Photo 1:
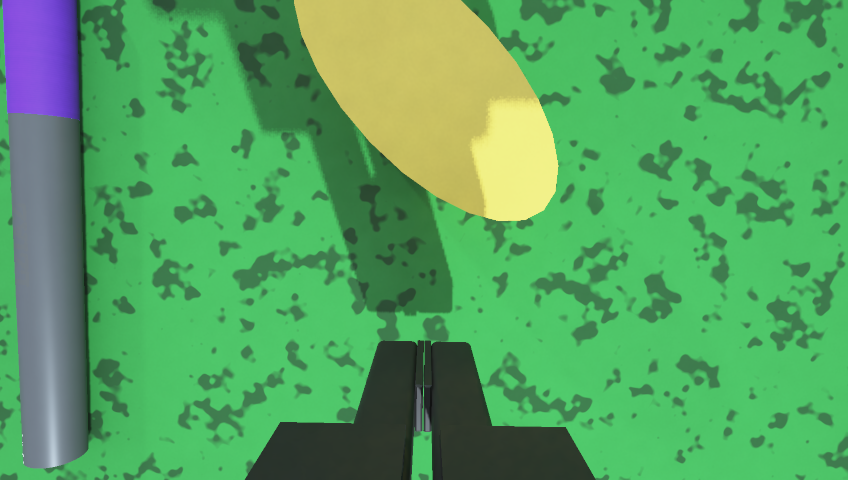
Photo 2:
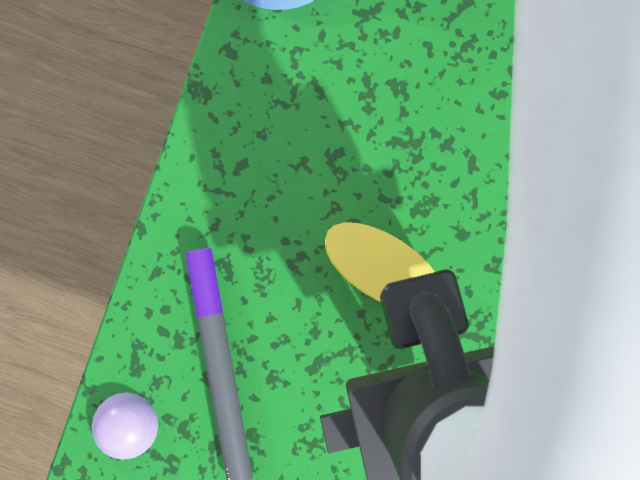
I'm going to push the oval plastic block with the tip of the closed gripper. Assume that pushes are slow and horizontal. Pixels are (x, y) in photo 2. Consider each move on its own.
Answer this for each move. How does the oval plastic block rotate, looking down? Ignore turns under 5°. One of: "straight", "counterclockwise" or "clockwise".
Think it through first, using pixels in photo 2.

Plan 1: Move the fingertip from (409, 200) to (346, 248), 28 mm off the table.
Center of mass: (381, 267)
Looking along the push, its line passes 22 mm right of the center of mass.
Pushing on the right turns it counterclockwise.
Answer: counterclockwise

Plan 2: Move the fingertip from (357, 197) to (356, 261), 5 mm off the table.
Center of mass: (381, 267)
Looking along the push, its line passes 14 mm right of the center of mass.
Pushing on the right turns it counterclockwise.
Answer: counterclockwise

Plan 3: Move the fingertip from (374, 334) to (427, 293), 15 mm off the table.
Center of mass: (381, 267)
Looking along the push, its line passes 29 mm right of the center of mass.
Pushing on the right turns it counterclockwise.
Answer: counterclockwise

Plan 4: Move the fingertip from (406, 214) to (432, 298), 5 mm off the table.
Center of mass: (381, 267)
Looking along the push, its line passes 25 mm left of the center of mass.
Pushing on the left turns it clockwise.
Answer: clockwise

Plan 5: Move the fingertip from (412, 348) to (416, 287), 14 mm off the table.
Center of mass: (381, 267)
Looking along the push, its line passes 22 mm right of the center of mass.
Pushing on the right turns it counterclockwise.
Answer: counterclockwise
